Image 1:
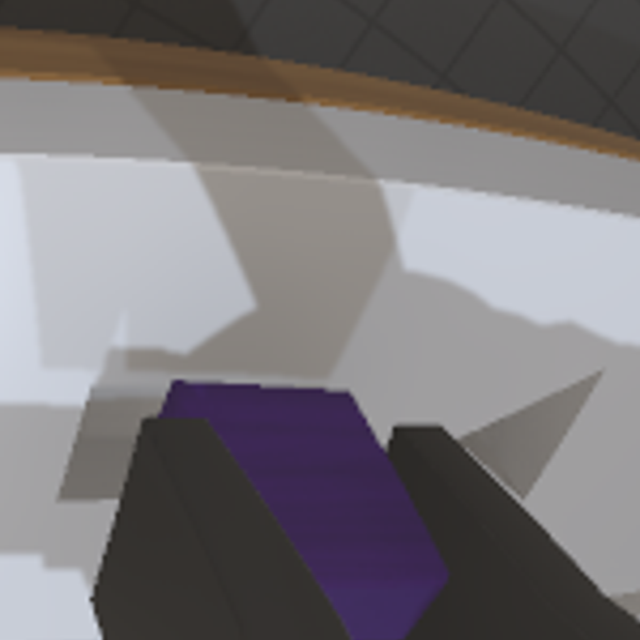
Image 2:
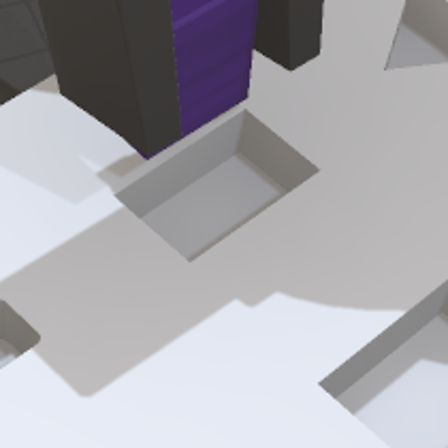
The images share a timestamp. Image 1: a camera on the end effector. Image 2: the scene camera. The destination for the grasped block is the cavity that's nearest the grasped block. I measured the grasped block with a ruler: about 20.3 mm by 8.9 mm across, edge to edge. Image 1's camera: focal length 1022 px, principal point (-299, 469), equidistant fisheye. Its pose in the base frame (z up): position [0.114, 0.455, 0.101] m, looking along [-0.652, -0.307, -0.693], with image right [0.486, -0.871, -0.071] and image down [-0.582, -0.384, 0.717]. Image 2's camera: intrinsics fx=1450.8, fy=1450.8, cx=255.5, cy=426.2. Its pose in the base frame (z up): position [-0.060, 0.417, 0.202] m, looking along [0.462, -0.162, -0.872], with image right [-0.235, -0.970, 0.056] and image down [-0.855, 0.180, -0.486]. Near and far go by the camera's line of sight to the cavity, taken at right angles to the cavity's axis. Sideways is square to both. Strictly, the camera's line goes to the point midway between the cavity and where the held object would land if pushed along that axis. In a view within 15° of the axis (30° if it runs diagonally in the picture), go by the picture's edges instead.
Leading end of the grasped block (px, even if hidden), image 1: (247, 415)
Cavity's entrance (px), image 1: (192, 444)
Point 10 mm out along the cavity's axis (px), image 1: (223, 514)
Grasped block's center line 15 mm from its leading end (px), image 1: (302, 532)
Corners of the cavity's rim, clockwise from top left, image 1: (90, 386), (326, 385), (275, 493), (56, 501)
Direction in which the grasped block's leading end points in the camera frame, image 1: [0.02, -0.71, 0.70]
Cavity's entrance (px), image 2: (218, 182)
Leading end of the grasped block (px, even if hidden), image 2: (178, 114)
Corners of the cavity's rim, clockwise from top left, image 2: (113, 195), (245, 108), (320, 170), (190, 262)
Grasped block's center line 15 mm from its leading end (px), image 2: (182, 40)
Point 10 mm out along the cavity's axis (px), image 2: (224, 137)
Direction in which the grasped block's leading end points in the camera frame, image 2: [-0.08, 0.52, 0.85]
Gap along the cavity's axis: 6.3 mm
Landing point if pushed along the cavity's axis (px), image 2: (176, 143)
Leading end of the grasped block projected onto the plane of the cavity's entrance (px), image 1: (225, 373)

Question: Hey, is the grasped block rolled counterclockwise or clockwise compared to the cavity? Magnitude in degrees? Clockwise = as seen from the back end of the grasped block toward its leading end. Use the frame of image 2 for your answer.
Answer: 2° clockwise

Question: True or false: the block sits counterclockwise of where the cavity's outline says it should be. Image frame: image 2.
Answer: False.

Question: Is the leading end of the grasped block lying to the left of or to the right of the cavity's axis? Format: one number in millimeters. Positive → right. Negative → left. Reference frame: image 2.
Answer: -7.1

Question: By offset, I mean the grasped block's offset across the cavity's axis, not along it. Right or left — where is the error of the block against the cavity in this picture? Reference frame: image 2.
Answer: Left

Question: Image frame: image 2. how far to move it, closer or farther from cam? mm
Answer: closer, 7.1 mm

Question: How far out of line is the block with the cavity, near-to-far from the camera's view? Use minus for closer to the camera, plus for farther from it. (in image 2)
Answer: +7.1 mm

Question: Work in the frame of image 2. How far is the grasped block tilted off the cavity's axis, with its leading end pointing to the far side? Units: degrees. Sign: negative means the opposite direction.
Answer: 1

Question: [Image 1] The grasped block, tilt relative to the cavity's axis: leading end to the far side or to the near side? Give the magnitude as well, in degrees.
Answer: 1° to the far side
